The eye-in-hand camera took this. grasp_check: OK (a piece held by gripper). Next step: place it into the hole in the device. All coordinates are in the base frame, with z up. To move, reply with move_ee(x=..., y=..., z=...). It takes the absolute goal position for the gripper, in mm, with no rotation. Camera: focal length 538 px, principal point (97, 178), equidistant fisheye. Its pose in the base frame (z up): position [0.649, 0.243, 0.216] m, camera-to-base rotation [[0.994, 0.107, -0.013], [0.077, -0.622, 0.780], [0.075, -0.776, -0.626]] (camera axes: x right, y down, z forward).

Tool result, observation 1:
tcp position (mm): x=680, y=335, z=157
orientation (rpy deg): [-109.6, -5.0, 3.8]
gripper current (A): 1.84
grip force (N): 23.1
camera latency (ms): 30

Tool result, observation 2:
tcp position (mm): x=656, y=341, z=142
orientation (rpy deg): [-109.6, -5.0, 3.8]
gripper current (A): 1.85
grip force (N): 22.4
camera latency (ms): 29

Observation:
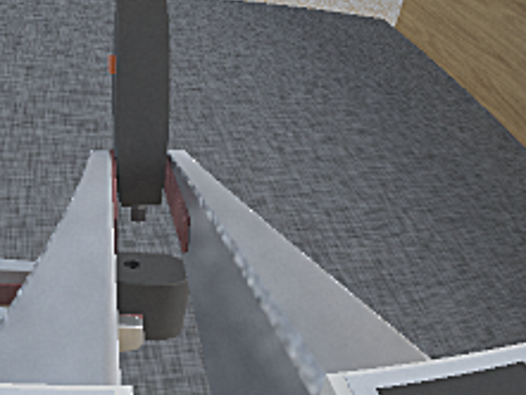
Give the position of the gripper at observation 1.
x=680, y=335, z=157

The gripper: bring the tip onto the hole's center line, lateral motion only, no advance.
move_ee(x=656, y=341, z=142)

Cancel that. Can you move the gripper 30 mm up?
move_ee(x=656, y=341, z=172)
